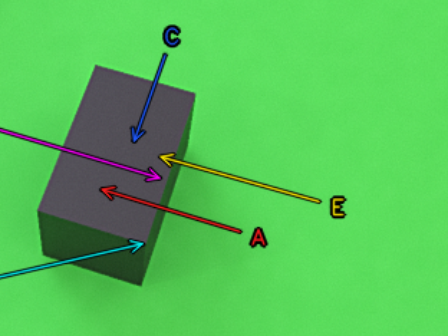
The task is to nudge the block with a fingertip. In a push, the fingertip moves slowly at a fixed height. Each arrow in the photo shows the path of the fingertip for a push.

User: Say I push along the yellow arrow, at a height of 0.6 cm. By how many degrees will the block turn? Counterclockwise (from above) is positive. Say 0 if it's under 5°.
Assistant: 27

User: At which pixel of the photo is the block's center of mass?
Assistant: (118, 175)

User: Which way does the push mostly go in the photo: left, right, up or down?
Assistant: left
